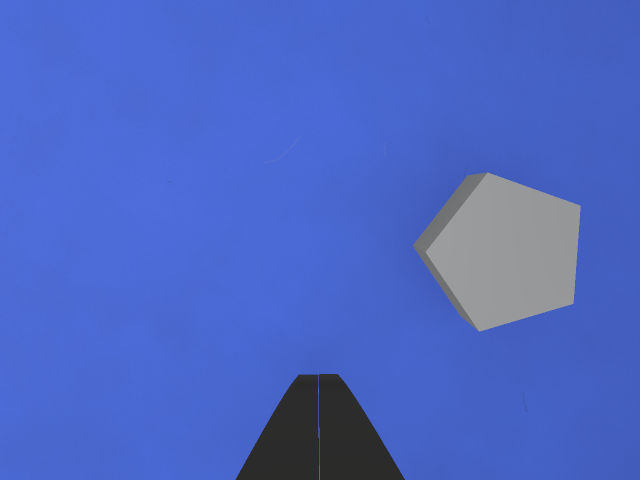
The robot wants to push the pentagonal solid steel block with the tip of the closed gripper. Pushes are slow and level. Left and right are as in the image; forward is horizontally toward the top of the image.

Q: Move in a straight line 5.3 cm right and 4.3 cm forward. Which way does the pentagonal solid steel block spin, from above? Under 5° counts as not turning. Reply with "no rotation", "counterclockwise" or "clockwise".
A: no rotation

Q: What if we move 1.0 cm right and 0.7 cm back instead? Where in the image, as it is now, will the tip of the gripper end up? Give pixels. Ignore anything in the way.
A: (347, 402)
